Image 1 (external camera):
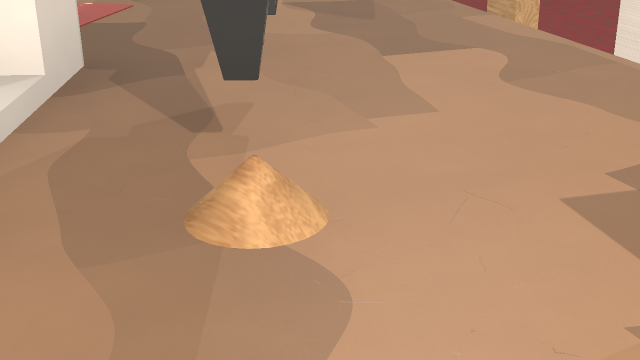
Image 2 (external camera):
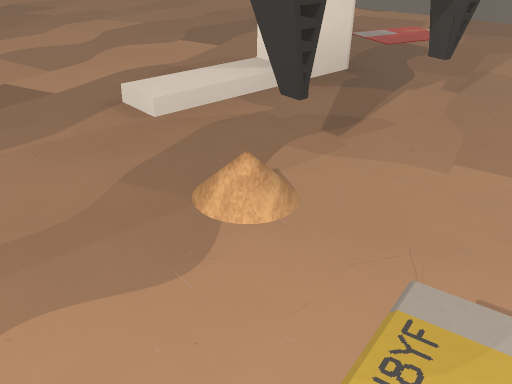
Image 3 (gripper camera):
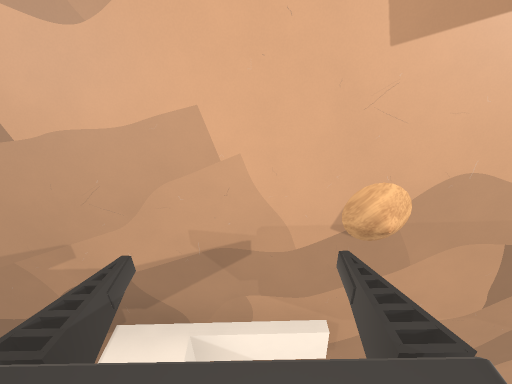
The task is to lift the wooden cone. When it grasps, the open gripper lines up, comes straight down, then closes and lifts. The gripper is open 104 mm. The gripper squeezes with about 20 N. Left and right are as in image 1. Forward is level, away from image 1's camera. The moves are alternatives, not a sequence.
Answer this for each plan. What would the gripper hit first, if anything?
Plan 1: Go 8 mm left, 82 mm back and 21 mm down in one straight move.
Nothing
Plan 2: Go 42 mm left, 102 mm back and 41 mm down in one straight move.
The table
